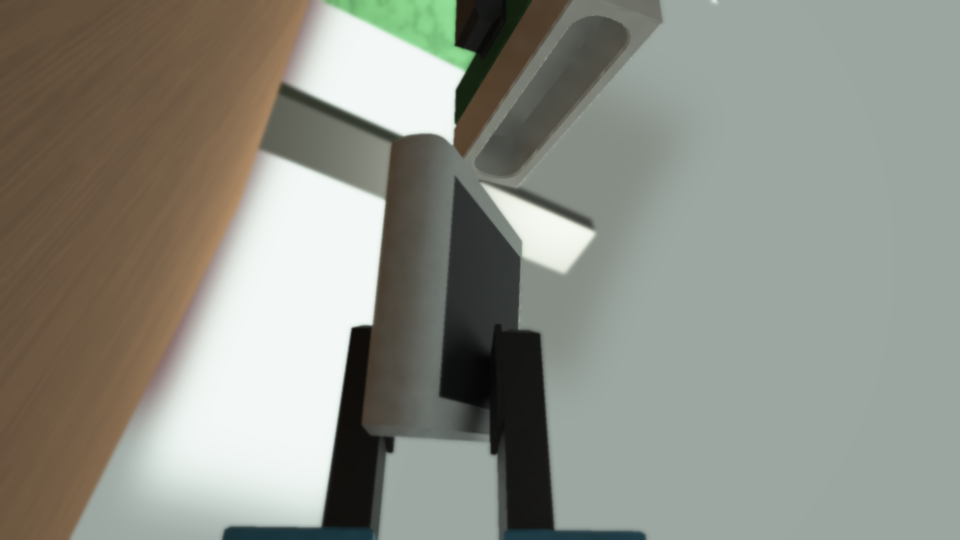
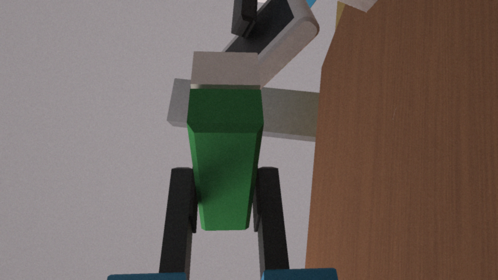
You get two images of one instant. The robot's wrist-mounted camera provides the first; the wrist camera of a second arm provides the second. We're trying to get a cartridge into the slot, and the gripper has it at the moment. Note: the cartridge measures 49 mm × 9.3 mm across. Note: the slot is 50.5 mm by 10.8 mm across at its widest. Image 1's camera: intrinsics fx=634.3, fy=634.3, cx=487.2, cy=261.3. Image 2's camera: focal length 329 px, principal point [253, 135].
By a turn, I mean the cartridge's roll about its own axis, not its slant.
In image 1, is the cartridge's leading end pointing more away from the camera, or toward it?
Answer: Away
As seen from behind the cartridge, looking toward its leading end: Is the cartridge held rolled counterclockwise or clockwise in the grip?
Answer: Counterclockwise
